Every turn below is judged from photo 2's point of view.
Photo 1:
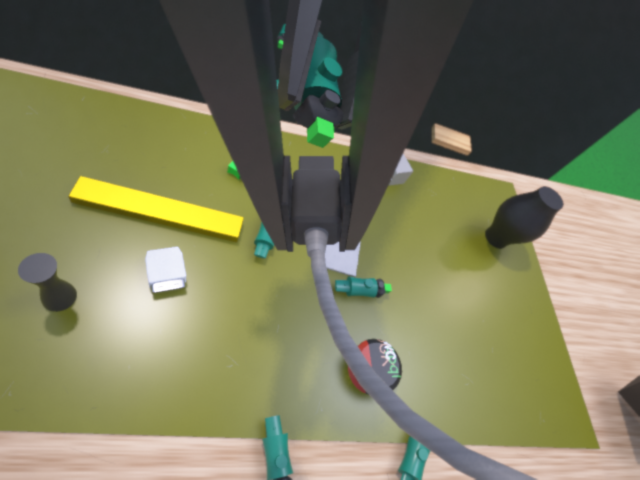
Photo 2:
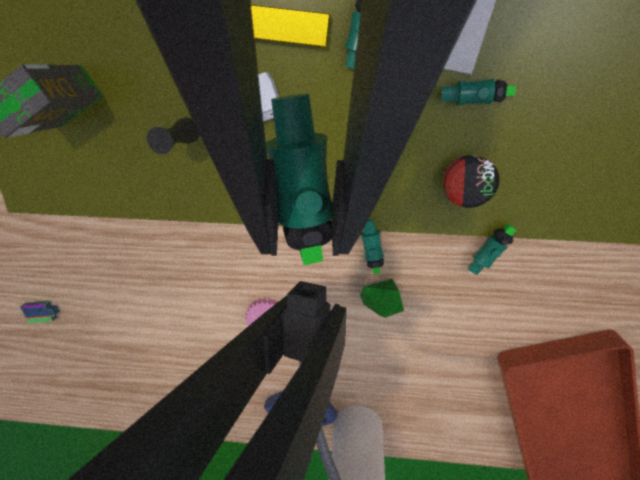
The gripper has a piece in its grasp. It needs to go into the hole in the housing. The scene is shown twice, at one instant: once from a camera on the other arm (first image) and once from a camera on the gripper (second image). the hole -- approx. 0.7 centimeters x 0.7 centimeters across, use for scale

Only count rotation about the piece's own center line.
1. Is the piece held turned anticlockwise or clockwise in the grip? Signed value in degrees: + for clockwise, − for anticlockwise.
-10
